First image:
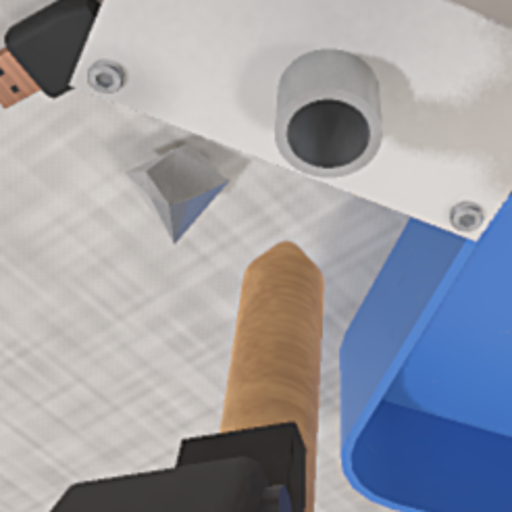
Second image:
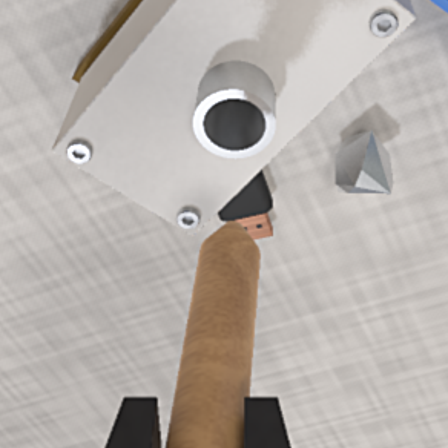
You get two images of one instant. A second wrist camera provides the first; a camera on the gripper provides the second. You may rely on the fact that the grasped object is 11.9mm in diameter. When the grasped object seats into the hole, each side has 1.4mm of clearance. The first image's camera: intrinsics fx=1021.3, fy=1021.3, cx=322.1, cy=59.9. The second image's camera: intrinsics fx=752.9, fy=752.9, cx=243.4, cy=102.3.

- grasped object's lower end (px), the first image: (286, 252)
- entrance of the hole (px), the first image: (328, 134)
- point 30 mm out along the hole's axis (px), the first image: (327, 249)
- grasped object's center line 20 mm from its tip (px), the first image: (277, 346)
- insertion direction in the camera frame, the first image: [0.01, -0.51, 0.86]
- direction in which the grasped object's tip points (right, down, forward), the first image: [0.03, -0.46, 0.89]
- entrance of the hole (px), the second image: (234, 125)
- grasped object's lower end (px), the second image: (233, 229)
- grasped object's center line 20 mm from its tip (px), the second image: (223, 304)
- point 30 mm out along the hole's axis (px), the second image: (229, 209)
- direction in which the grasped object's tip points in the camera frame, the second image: [0.07, -0.53, 0.84]
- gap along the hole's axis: 28 mm
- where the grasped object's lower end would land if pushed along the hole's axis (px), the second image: (237, 148)
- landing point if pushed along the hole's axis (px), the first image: (293, 144)
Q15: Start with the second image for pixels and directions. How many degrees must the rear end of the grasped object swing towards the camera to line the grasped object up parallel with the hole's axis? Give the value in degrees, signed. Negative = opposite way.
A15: 1
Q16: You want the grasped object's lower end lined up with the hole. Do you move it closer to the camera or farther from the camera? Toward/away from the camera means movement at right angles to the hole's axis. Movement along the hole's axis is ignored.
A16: closer
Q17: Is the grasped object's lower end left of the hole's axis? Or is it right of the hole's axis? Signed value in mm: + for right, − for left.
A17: 1
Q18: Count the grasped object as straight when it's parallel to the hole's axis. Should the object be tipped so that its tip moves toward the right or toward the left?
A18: Its tip should move toward the left.
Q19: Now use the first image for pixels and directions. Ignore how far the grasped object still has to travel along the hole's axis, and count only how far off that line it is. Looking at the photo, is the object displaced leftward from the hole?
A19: Yes
